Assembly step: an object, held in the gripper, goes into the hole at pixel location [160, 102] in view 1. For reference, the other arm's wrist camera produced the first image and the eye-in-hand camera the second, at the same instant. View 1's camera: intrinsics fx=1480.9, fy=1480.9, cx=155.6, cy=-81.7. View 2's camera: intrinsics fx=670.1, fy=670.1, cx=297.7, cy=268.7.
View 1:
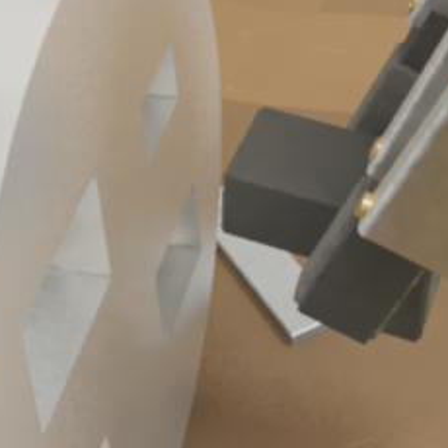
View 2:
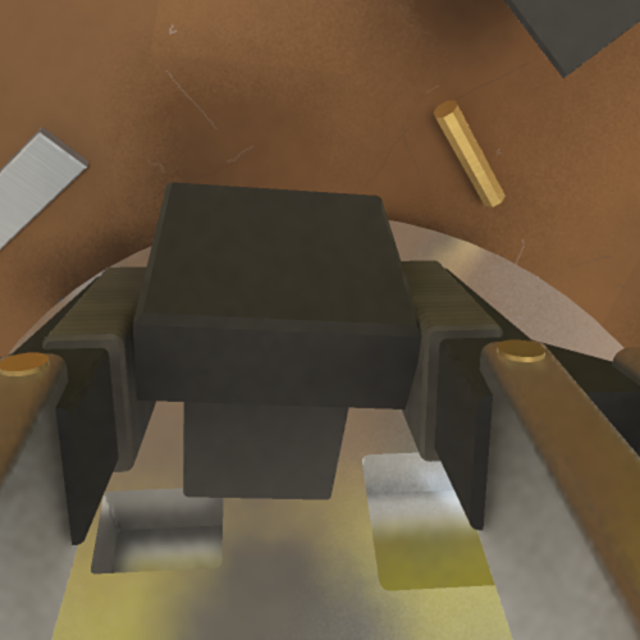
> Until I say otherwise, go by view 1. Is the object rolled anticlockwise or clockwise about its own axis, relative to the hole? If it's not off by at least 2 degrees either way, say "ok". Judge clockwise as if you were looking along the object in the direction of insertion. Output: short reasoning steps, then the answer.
Across its leading end, its midline runs from (237, 193) to (241, 140)
Matched to the hole, that would run from (238, 192) to (241, 141)
So it's rolled about 1° clockwise
Final answer: ok
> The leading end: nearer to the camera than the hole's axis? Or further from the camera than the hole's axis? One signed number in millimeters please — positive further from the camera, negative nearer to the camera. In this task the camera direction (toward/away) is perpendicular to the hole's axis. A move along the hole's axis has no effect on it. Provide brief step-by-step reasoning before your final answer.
View 1: leading end at (239, 167), hole at (160, 102)
View 2: leading end at (257, 461), hole at (160, 528)
Let g be the gap along the axis, d the offset away from view 1's camera, and s the offset downward in view 1
s ≈ 12.2 mm
In view 1 it looks 18.3 mm out along the axis: 0.96 g + 0.28 d - 0.01 s = 18.3
In view 2 it looks 4.9 mm out along the axis: 0.48 g + 0.75 d + 0.45 s = 4.9
Solving: g = 23.9 mm, d = -16.1 mm
Final answer: -16.1
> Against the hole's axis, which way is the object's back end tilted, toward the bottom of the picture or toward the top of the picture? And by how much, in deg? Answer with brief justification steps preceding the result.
Leading end at (239, 167)
20 mm back along its center line: (329, 192)
If it were straight, that would be at (332, 178)
The difference has a component of 15.0 px toward the bottom of the picture
At about 4.84 px/mm, that's 15.0 / 4.84 = 3.1 mm
Its back end leans asin(3.1 / 20) = 9° that way, so its leading end points toward the top of the picture
Final answer: down, 9 degrees
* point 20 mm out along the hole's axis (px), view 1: (244, 111)
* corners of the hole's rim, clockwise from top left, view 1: (171, 41), (178, 99), (148, 166), (140, 106)
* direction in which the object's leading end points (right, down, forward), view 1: [-0.93, -0.22, 0.31]
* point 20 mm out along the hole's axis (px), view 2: (145, 473)
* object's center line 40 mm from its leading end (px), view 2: (275, 275)
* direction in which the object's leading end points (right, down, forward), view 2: [-0.10, 0.82, 0.56]
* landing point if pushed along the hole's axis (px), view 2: (261, 528)
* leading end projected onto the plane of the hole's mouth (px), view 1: (133, 155)
